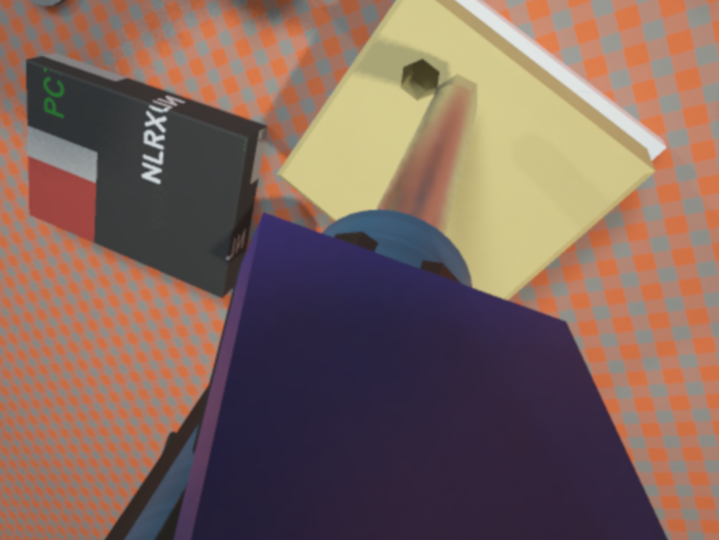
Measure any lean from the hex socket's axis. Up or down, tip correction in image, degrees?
Down 3°
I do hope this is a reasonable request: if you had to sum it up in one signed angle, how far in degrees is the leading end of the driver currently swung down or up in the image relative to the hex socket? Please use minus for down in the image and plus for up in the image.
+3°
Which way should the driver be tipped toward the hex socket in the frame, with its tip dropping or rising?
dropping
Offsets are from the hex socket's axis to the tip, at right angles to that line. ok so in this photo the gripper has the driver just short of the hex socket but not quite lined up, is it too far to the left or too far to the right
too far to the right
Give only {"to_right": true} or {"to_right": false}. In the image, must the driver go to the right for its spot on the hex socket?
{"to_right": false}
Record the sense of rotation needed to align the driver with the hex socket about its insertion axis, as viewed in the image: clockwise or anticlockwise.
clockwise
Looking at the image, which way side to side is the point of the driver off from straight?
Left
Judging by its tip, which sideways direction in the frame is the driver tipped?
Left
